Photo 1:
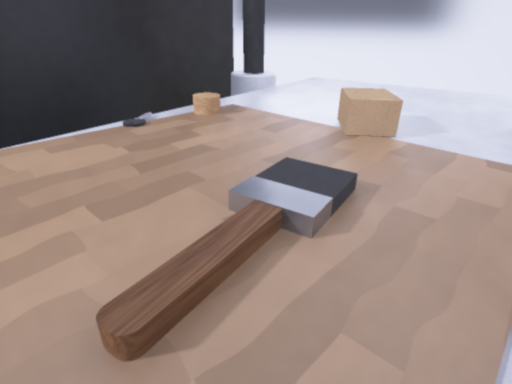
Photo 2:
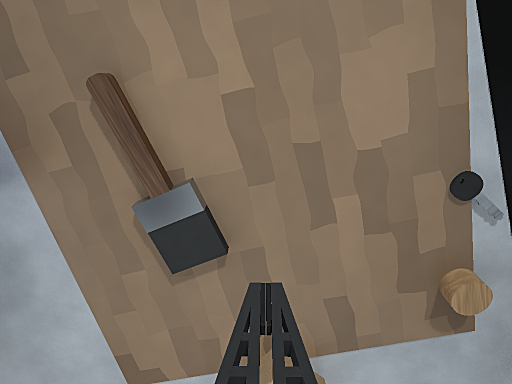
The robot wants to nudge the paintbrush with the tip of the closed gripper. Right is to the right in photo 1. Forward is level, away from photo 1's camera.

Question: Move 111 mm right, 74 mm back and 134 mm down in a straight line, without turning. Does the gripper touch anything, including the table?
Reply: No.
